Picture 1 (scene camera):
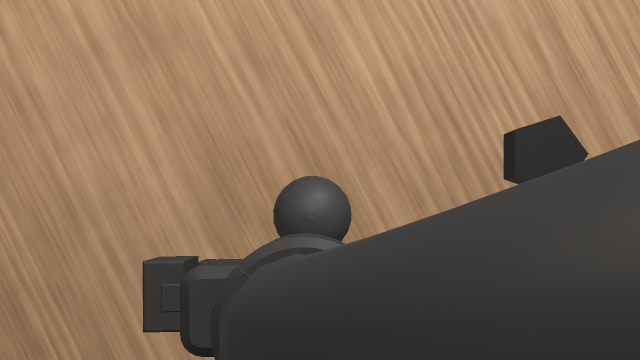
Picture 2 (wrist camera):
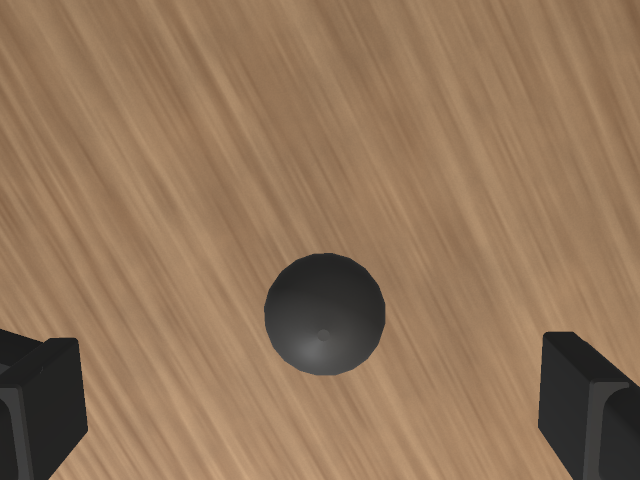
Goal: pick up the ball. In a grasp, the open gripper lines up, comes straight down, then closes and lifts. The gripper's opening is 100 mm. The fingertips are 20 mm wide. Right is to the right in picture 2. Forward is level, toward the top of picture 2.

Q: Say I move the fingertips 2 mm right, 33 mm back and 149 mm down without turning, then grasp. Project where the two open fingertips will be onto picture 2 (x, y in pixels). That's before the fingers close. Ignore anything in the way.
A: (225, 313) and (430, 310)

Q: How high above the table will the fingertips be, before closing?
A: 27 mm

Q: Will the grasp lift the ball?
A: Yes
